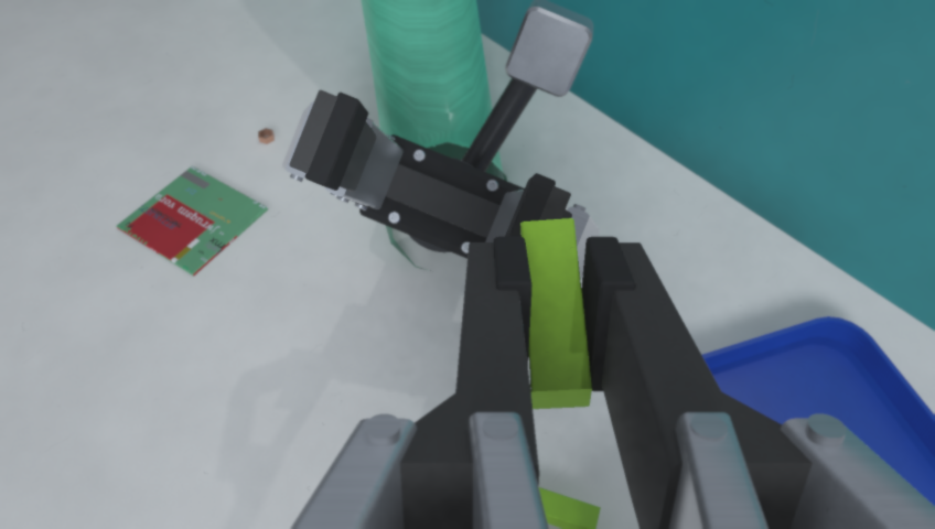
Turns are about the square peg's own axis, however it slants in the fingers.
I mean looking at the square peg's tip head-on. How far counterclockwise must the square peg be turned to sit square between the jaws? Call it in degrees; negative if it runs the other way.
6
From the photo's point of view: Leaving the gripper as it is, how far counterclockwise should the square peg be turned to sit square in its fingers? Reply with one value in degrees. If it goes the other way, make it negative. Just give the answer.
-6
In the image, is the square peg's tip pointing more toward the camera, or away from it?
Away
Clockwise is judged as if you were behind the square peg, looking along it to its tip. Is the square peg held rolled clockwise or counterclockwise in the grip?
Counterclockwise
